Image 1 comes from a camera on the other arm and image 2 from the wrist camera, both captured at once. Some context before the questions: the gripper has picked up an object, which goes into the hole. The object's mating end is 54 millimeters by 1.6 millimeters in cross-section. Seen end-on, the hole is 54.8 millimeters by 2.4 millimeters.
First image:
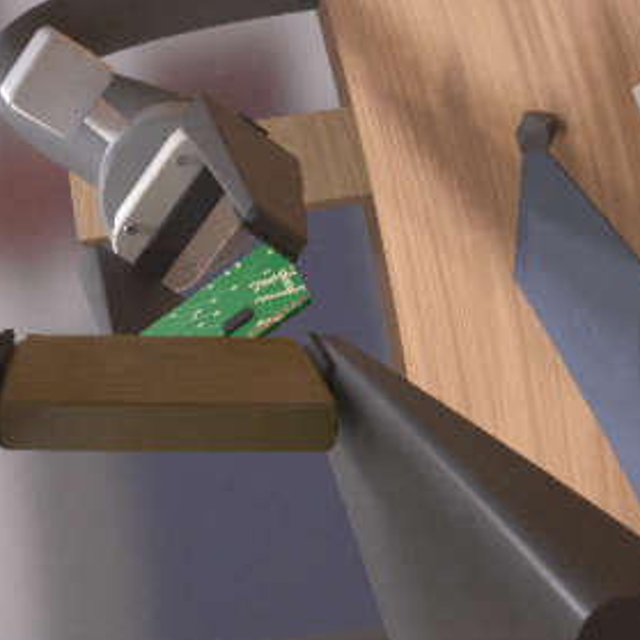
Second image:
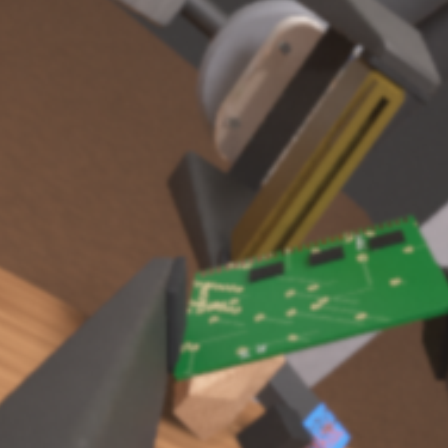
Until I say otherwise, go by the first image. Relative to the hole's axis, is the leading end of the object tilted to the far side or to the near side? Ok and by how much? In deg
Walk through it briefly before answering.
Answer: Leading end at (214, 369)
50 mm back along its center line: (200, 296)
If it were straight, that would be at (195, 300)
The difference has a component of 3.1 px to the near side
At about 3.34 px/mm, that's 3.1 / 3.34 = 0.9 mm
Its tail end leans asin(0.9 / 50) = 1° that way, so its leading end points to the far side
=> far side, 1 degree
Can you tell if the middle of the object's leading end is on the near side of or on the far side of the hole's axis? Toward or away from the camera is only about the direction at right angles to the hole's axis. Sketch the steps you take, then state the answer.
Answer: The first image: leading end at (214, 369), hole at (159, 350)
The second image: leading end at (304, 247), hole at (319, 192)
Let g be the gap along the axis, d the offset away from the first image's camera, and s the offset to the right in the first image
s ≈ 11.4 mm
In the first image it looks -5.7 mm out along the axis: 0.37 g - 0.93 d + 0.08 s = -5.7
In the second image it looks 11.2 mm out along the axis: 0.28 g + 0.89 d + 0.37 s = 11.2
Solving: g = 1.0 mm, d = 7.5 mm
=> far side
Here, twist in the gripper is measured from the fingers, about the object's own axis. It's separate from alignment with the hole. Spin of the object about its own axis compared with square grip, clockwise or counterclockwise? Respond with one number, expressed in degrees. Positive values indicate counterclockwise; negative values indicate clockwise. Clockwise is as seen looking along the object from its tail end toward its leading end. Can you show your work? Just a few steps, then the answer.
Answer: Across its leading end, its midline runs from (124, 432) to (309, 301)
Square in the fingers, that would run from (148, 452) to (285, 278)
So it's rolled about 17° counterclockwise
=> 17
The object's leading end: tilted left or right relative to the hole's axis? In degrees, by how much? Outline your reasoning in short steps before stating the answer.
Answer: Leading end at (214, 369)
50 mm back along its center line: (200, 296)
If it were straight, that would be at (195, 300)
The difference has a component of 5.5 px right
At about 3.53 px/mm, that's 5.5 / 3.53 = 1.6 mm
Its tail end leans asin(1.6 / 50) = 2° that way, so its leading end points left
=> left, 2 degrees
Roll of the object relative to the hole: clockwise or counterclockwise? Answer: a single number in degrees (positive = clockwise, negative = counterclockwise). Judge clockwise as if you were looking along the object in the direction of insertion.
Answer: 40
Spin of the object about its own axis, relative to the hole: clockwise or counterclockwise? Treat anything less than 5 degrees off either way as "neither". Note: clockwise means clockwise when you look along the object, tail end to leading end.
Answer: clockwise
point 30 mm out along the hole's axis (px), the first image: (154, 308)
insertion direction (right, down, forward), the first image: [-0.01, 0.35, -0.94]
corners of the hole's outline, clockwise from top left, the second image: (382, 95), (390, 101), (257, 285), (250, 280)
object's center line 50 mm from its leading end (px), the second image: (314, 336)
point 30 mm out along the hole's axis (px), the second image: (332, 231)
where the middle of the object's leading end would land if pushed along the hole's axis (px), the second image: (304, 245)
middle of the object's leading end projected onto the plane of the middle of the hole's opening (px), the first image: (215, 370)
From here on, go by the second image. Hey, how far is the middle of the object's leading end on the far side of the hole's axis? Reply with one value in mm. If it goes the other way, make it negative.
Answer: 11.8
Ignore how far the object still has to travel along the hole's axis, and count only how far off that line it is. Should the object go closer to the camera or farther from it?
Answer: Closer
